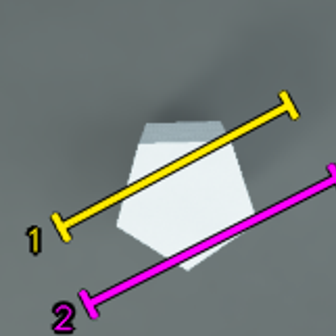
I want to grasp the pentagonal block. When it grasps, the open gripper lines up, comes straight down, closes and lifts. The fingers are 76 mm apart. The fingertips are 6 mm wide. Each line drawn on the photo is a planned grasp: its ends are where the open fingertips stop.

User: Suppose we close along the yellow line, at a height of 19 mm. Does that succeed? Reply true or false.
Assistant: true
